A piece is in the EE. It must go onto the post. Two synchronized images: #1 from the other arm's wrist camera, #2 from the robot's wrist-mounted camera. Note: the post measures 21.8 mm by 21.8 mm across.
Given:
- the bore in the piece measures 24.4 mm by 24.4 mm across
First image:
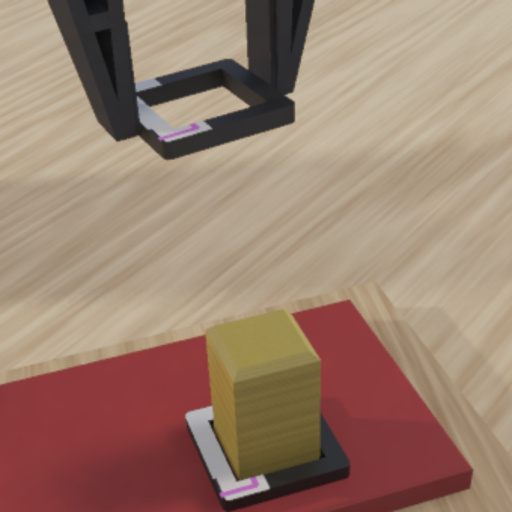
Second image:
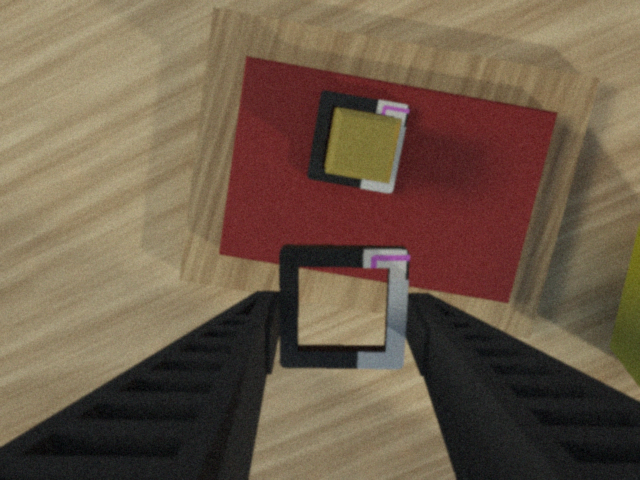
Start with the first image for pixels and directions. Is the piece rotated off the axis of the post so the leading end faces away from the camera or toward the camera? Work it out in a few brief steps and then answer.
If it were straight, the piece would be seen about 64° from end-on
It's seen about 66° from end-on
Its tail end leans 66 - 64 = 2° away from the camera, so its leading end points toward the camera
=> Toward
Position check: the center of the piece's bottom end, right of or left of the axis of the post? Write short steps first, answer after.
Leading end at [201, 115], post at [261, 338]
Gap along the axis ≈ 37.1 mm
Pushed straight on, it lands at [211, 245]
Its miss has a component of 44.1 px left
Scale that way ≈ 3.92 px/mm
Offset = 44.1 / 3.92 = 11.2 mm
=> Left
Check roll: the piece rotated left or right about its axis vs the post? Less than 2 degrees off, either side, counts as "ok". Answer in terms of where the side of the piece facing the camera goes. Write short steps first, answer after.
Across its leading end, its midline runs from [135, 134] to [263, 97]
Matched to the post, that would run from [132, 130] to [267, 101]
So it's rolled about 9° right
=> Right
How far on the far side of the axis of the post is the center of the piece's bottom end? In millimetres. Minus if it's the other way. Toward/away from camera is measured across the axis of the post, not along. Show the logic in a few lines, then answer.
Leading end at [201, 115], post at [261, 338]
Gap along the axis ≈ 37.1 mm
Pushed straight on, it lands at [211, 245]
Its miss has a component of 94.8 px away from the camera
Scale that way ≈ 2.29 px/mm
Offset = 94.8 / 2.29 = 41.4 mm
=> 41.4
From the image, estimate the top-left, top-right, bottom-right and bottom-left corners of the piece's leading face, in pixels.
[108, 109], [231, 75], [298, 122], [165, 162]
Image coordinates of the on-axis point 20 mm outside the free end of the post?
[258, 268]
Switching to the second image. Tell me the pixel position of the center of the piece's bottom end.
[342, 304]
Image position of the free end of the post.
[364, 146]
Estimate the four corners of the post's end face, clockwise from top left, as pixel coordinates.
[342, 114], [395, 123], [385, 177], [332, 168]
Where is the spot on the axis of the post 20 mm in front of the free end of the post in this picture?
[369, 149]
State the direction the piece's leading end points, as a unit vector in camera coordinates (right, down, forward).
[0.00, -0.24, 0.97]
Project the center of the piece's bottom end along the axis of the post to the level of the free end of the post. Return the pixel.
[338, 269]
